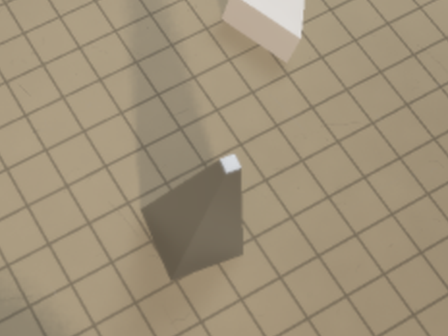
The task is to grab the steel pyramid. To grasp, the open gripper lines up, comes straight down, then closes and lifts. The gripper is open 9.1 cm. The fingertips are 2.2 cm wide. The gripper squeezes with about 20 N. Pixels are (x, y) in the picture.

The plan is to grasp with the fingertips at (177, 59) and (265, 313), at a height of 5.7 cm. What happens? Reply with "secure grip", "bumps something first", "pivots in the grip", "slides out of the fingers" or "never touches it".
secure grip
